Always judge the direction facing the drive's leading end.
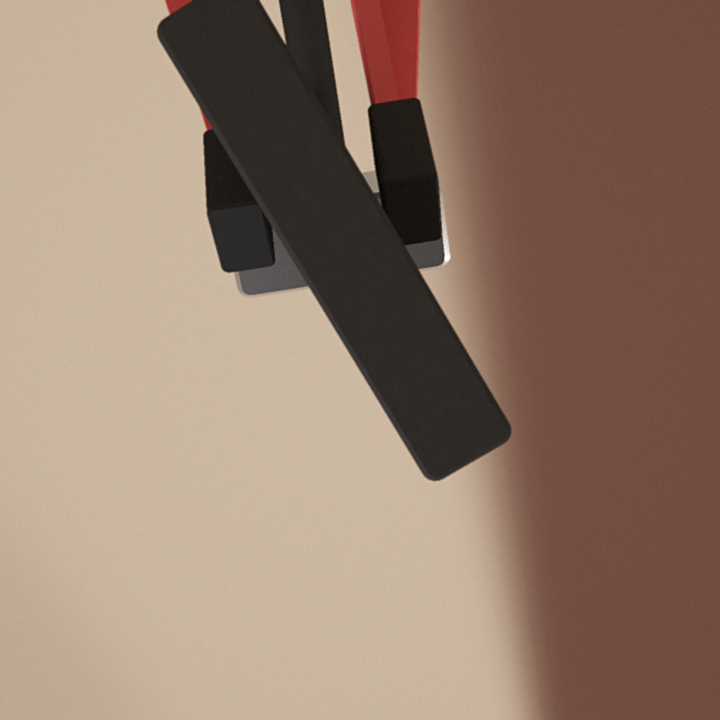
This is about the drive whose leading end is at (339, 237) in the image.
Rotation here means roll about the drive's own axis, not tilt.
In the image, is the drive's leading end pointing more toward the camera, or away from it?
toward
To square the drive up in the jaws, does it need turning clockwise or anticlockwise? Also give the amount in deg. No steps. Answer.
clockwise, 22°
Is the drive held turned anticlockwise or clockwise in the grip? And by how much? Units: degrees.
anticlockwise, 22°
